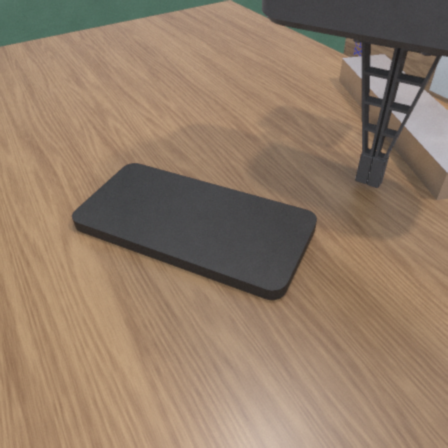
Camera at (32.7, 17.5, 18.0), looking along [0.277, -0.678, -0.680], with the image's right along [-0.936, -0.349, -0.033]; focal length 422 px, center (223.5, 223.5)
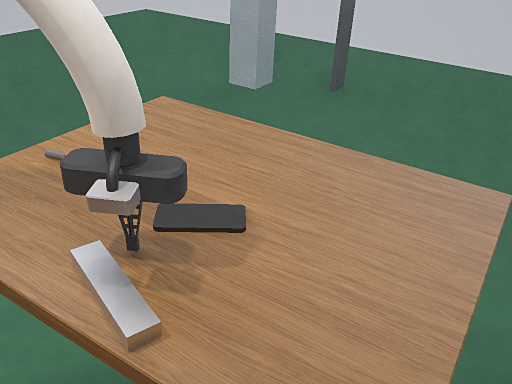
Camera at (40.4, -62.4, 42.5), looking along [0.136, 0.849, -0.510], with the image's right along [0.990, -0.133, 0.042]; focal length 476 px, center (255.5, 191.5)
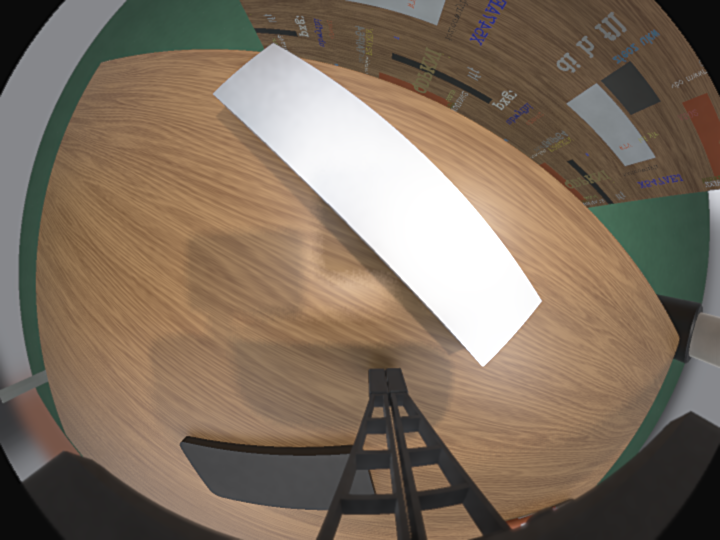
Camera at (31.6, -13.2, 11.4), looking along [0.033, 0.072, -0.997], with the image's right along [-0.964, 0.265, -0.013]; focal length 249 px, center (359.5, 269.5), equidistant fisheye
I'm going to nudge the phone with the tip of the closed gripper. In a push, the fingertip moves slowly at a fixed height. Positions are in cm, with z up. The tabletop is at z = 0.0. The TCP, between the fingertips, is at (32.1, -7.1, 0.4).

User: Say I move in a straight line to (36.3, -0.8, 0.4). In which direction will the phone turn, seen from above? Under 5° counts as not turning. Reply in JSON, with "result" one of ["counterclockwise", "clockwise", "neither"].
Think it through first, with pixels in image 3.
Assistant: The push goes from (384, 375) to (341, 467).
In image 3, it goes mostly down.
The center of mass is at (271, 480).
The push's line passes right of the center of mass.
Pushing down, right of the center of mass, turns it clockwise.
Answer: {"result": "clockwise"}

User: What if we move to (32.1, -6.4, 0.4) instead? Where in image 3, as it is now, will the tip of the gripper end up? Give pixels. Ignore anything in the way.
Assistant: (387, 386)
